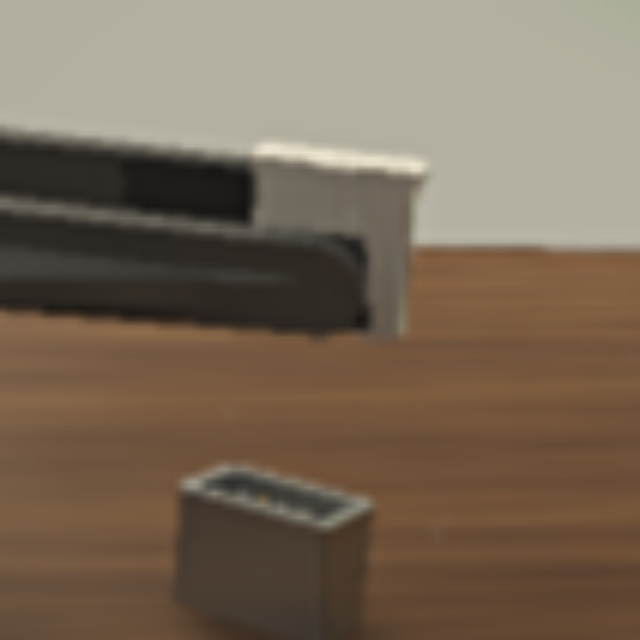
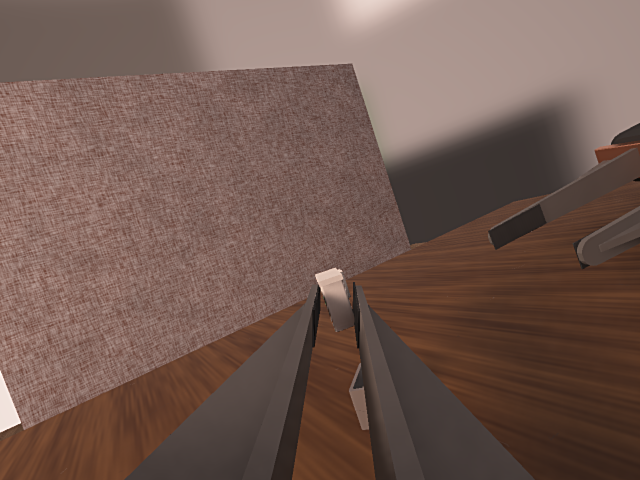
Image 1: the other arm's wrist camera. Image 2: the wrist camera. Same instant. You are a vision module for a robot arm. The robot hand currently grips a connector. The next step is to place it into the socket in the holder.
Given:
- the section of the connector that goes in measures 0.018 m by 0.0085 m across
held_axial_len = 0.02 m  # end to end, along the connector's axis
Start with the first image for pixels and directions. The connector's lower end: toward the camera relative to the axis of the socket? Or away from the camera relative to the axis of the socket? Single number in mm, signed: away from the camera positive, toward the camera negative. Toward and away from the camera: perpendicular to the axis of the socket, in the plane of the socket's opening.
2.1

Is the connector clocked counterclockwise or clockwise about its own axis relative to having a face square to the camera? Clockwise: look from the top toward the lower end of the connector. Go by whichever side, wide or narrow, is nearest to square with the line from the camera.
clockwise

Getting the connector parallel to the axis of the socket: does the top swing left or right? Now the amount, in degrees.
0.0°

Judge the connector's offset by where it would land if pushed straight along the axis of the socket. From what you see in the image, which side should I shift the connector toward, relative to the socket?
The left

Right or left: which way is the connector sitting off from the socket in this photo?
right

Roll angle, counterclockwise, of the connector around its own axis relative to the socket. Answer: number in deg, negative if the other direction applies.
22.9

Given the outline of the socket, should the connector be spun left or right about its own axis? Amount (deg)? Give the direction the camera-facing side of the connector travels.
left, 22.9°

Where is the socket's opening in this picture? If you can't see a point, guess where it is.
(277, 494)

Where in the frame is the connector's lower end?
(326, 324)

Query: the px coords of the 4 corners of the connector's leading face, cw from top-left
(258, 307), (406, 325), (398, 341), (245, 323)

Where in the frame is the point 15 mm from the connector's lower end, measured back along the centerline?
(337, 200)

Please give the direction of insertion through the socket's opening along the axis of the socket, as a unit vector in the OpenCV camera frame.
[-0.10, 0.96, 0.28]

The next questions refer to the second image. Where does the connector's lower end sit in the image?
(343, 322)

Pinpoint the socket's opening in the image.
(368, 374)

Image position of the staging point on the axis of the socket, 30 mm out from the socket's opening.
(344, 300)

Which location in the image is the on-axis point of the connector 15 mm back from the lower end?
(331, 286)

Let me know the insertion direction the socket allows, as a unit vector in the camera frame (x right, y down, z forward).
[0.32, 0.95, 0.06]

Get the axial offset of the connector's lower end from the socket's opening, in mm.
21.1 mm

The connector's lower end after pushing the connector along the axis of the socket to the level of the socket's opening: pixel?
(360, 372)

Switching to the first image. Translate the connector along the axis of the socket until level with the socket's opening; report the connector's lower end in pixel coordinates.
(311, 491)

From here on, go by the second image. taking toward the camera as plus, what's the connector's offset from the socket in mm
-3.6 mm

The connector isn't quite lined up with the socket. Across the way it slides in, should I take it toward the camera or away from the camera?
toward
